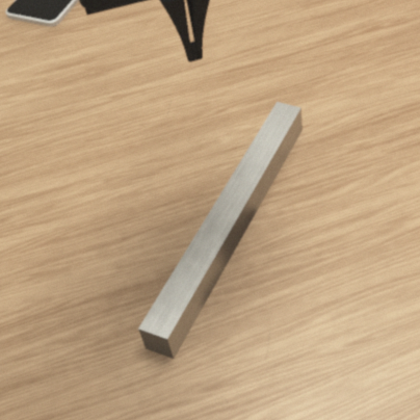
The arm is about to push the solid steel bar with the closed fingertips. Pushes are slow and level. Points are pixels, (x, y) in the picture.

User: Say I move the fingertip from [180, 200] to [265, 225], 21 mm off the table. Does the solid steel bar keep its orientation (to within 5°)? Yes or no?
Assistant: No
